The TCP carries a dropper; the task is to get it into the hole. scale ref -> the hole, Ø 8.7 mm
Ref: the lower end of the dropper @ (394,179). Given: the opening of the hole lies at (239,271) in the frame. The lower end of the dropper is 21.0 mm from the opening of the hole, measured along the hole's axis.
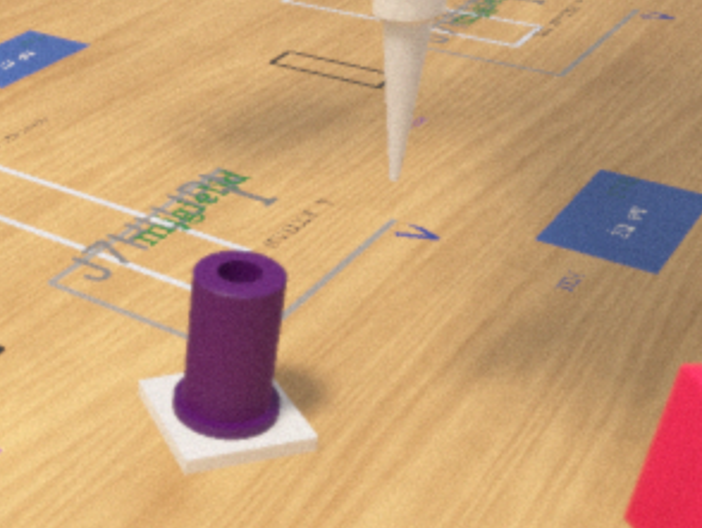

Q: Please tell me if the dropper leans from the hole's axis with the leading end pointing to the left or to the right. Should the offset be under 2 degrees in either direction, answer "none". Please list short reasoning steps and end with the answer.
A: Leading end at (394,179)
30 mm back along its center line: (408,10)
If it were straight, that would be at (426,11)
The difference has a component of 17.2 px to the left
At about 6.47 px/mm, that's 17.2 / 6.47 = 2.7 mm
Its top leans asin(2.7 / 30) = 5° that way, so its leading end points to the right
Final answer: right
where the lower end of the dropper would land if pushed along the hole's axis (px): (375,280)
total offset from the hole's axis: 25.0 mm
